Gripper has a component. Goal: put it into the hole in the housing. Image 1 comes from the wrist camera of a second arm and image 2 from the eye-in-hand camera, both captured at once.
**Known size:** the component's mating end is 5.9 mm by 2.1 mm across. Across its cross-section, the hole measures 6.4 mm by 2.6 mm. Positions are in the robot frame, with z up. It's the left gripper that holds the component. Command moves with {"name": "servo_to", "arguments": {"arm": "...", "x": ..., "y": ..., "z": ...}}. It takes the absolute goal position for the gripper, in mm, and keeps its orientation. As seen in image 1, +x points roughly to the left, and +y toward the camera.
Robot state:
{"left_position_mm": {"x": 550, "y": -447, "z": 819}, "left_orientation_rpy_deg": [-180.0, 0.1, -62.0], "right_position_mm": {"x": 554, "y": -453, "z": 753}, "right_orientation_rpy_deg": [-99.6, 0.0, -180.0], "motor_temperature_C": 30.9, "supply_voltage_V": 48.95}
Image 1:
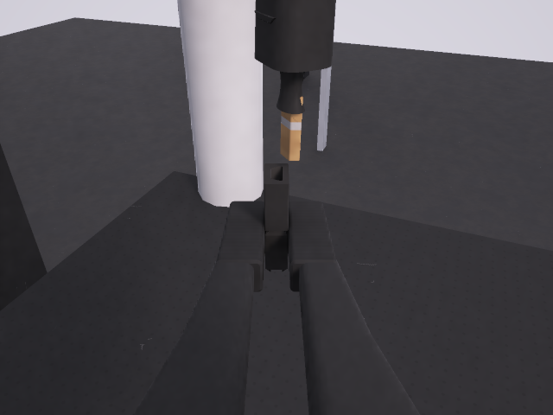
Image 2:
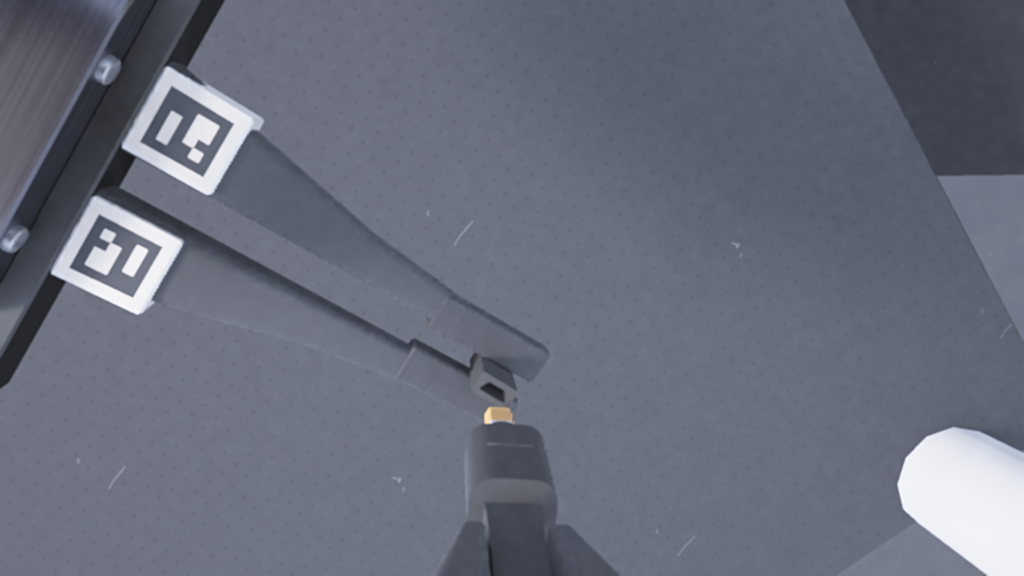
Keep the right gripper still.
{"name": "servo_to", "arguments": {"arm": "right", "x": 554, "y": -453, "z": 753}}
